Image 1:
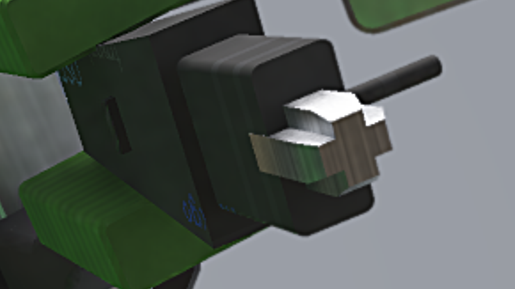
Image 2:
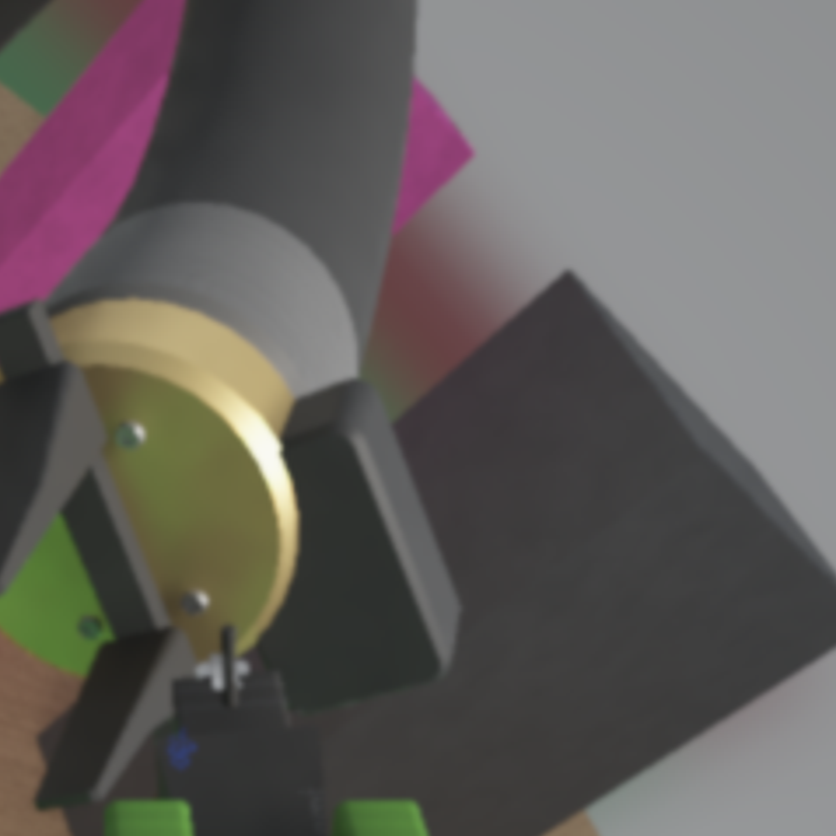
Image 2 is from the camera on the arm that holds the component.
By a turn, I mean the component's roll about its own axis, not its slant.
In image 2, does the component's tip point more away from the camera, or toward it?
Away

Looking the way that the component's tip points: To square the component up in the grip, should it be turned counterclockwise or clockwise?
Clockwise
